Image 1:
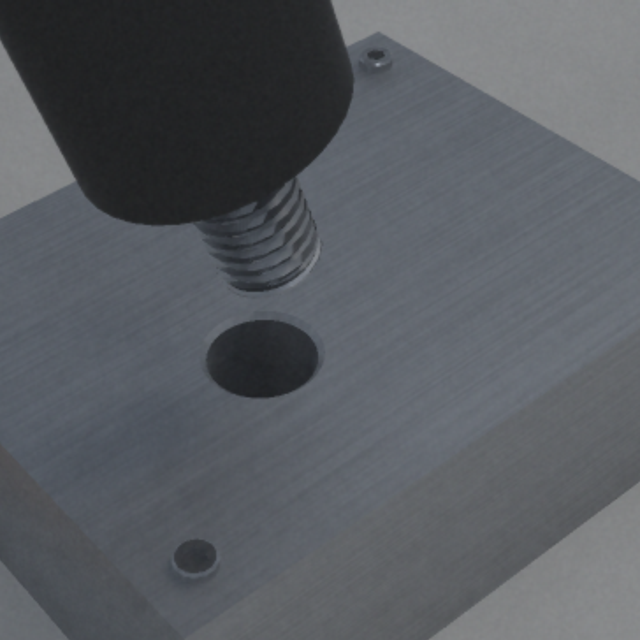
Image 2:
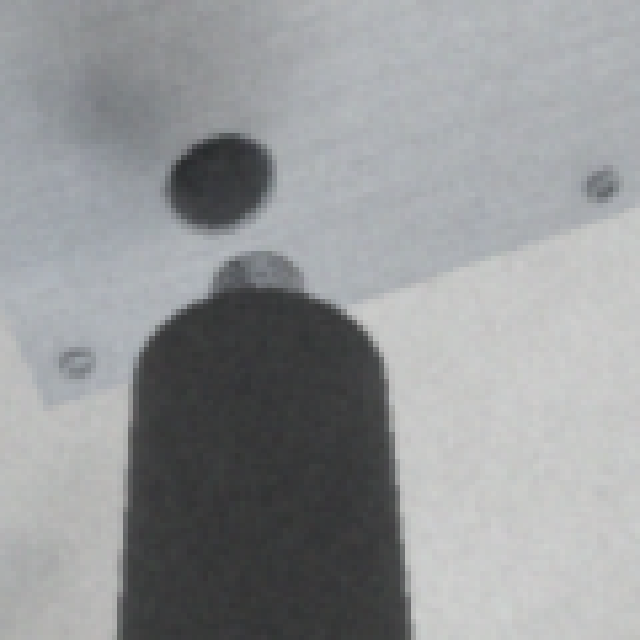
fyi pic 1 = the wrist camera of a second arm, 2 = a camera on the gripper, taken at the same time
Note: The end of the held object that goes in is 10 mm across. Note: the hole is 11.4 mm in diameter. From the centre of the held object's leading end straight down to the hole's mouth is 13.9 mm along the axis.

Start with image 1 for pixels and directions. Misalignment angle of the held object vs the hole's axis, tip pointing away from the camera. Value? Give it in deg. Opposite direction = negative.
4
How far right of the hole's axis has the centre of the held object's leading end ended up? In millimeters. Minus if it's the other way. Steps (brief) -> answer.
Tip at (271, 260), hole at (261, 353)
Gap along the axis ≈ 13.9 mm
Pushed straight in, it lands at (276, 370)
Its miss has a component of 13.2 px right
Scale that way ≈ 10.01 px/mm
Offset = 13.2 / 10.01 = 1.3 mm
Final answer: 1.3
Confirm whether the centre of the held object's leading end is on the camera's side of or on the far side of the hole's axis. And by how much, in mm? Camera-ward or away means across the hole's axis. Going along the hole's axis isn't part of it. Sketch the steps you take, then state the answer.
Image 1: tip at (271, 260), hole at (261, 353)
Image 2: tip at (258, 288), hole at (221, 186)
Let g be the gap along the axis, d the offset away from image 1's camera, and s the offset to the right in image 1
s ≈ 1.3 mm
In image 1 it looks 8.3 mm out along the axis: 0.73 g + 0.69 d = 8.3
In image 2 it looks 10.6 mm out along the axis: 0.61 g - 0.54 d + 0.58 s = 10.6
Solving: g = 13.8 mm, d = -2.6 mm
Final answer: Camera's side, 2.6 mm
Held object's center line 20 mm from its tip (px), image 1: (194, 80)
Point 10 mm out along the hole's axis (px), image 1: (257, 275)
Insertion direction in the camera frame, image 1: [0.05, 0.62, 0.78]
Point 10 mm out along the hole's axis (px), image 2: (247, 242)
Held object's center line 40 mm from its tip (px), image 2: (263, 582)
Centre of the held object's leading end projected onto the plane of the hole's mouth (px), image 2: (221, 209)
